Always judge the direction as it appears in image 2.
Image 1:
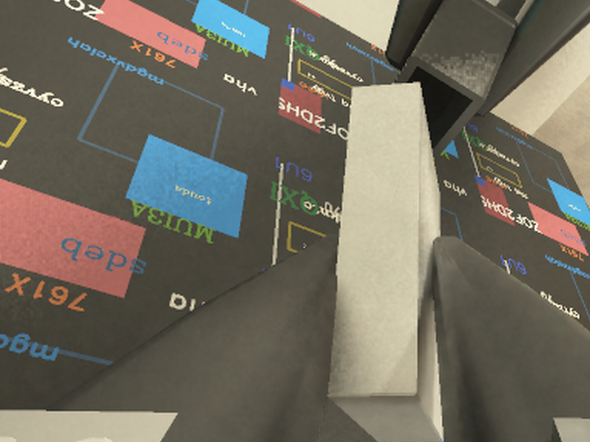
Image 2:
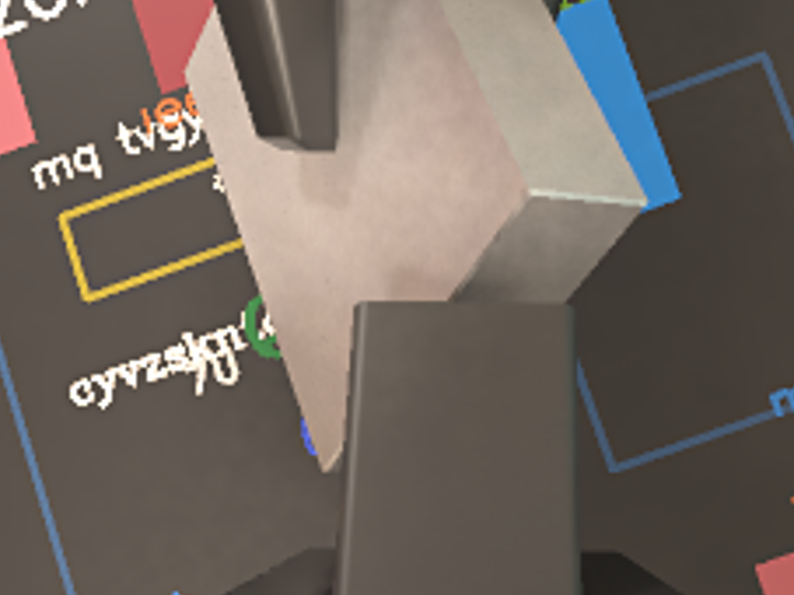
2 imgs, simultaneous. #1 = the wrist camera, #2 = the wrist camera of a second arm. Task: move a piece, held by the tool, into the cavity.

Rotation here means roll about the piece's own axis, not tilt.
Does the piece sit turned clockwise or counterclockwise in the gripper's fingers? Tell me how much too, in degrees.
Clockwise, 8°
